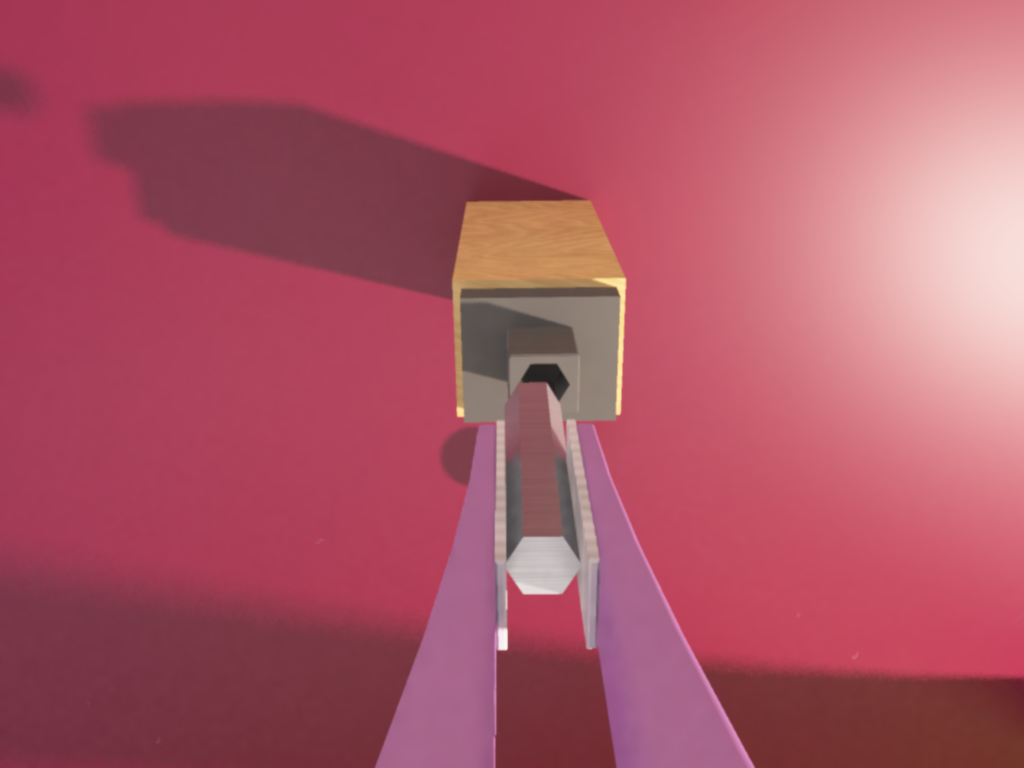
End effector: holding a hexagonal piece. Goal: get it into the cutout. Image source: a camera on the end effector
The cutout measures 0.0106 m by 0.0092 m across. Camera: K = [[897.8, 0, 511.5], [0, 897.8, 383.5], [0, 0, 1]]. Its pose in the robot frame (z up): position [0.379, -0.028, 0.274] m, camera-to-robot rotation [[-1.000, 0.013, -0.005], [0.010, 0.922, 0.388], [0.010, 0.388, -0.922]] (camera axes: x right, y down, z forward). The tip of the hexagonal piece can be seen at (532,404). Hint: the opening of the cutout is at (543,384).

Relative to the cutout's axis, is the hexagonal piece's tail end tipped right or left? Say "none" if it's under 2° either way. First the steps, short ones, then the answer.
Leading end at (532,404)
50 mm back along its center line: (542,562)
If it were straight, that would be at (544,562)
The difference has a component of 1.6 px left
At about 7.72 px/mm, that's 1.6 / 7.72 = 0.2 mm
Its tail end leans asin(0.2 / 50) = 0° that way
So: none
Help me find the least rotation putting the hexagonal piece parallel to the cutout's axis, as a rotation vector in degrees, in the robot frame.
[0, 0, 0]
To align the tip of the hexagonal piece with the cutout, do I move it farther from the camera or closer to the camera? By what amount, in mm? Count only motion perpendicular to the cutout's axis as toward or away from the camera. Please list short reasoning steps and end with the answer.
Leading end at (532,404), cutout at (543,384)
Gap along the axis ≈ 16.9 mm
Pushed straight in, it lands at (529,370)
Its miss has a component of 16.0 px closer to the camera
Scale that way ≈ 4.64 px/mm
Offset = 16.0 / 4.64 = 3.4 mm
So: farther, 3.4 mm
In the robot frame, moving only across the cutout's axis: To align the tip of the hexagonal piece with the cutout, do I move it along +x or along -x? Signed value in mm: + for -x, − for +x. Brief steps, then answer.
Move right ≈ 2.5 mm, along [-1.00, -0.09, 0.00]
Move farther from the camera ≈ 3.5 mm, along [-0.09, 1.00, 0.00]
x: 2.5 × -1.0 + 3.5 × -0.09 = -2.8 mm
So: +2.8
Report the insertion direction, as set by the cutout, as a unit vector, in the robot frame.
[0.00, 0.00, -1.00]
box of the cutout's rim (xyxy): [518, 363, 568, 406]
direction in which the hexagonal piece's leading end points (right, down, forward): [-0.01, -0.39, 0.92]
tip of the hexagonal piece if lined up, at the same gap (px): (547,420)
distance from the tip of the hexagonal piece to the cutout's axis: 4.2 mm
